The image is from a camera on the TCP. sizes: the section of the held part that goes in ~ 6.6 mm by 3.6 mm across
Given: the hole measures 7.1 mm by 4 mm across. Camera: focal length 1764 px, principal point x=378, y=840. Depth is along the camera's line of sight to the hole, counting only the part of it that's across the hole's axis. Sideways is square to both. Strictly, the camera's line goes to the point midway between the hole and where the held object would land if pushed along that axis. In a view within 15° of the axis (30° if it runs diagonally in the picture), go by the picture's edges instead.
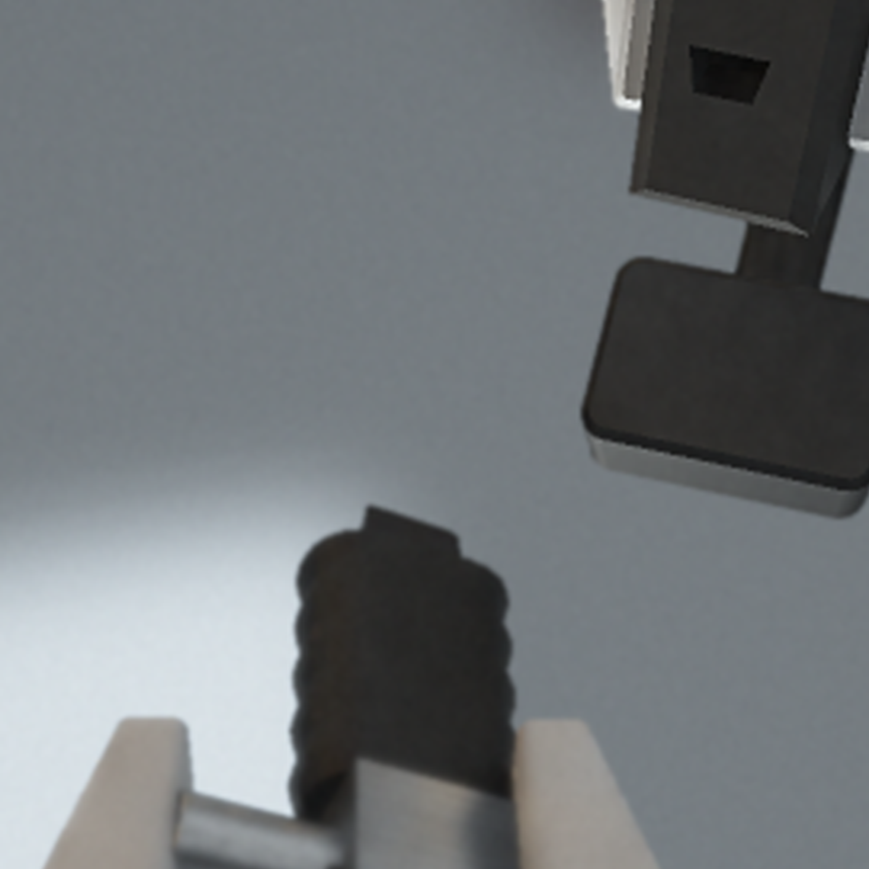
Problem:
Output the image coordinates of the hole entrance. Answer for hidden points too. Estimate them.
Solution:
x=726, y=76
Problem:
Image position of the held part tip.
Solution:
x=401, y=533
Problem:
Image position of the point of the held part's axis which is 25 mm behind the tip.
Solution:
x=407, y=830
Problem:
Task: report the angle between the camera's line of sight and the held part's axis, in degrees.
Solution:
41 degrees
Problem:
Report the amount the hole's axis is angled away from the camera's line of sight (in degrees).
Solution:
28 degrees
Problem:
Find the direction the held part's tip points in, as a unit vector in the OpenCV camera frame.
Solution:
[0.00, -0.77, 0.64]
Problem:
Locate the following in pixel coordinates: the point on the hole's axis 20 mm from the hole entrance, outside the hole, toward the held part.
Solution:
x=657, y=190
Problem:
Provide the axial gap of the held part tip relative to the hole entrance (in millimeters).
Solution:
65 mm
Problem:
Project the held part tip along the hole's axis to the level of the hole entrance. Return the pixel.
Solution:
x=683, y=82
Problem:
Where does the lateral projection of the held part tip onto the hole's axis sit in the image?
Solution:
x=454, y=532
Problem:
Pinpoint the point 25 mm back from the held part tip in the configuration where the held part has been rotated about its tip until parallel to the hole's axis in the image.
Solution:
x=234, y=801
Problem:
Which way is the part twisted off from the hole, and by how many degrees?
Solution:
Clockwise, 22°
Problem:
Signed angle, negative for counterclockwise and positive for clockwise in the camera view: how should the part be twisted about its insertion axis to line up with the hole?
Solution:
-22°
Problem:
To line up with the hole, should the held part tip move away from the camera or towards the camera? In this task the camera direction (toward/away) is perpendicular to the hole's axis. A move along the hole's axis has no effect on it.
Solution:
towards
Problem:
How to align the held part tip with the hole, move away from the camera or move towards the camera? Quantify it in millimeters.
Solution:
towards, 3 mm
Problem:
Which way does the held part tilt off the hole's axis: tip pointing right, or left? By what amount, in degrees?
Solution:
left, 21 degrees
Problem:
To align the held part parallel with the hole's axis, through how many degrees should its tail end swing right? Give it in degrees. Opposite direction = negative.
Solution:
-21
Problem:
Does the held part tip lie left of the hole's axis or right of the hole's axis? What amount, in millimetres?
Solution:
left, 3 mm
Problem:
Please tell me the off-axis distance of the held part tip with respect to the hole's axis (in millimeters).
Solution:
4 mm
